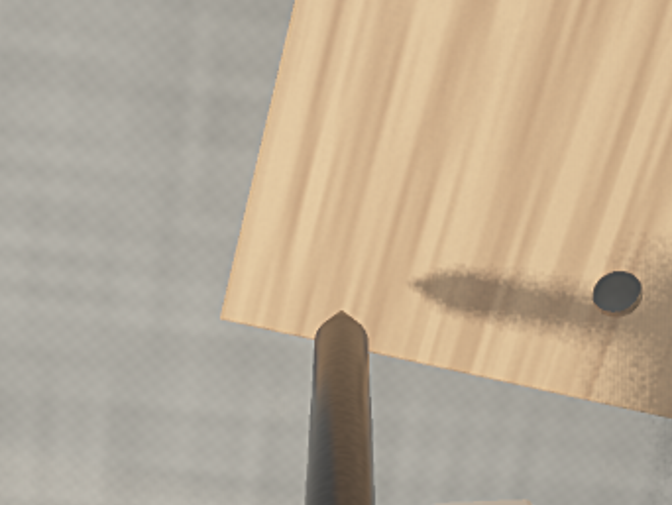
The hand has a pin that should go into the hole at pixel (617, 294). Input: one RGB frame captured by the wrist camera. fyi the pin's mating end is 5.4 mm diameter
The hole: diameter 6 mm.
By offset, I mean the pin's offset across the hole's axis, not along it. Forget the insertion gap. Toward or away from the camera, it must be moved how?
Away from the camera

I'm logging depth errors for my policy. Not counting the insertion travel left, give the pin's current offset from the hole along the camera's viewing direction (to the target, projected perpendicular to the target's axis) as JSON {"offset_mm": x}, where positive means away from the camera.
{"offset_mm": -12}

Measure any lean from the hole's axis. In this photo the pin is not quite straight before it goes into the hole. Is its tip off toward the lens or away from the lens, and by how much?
Away from the lens, 5°

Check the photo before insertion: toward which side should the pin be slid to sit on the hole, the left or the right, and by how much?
The right, 30 mm
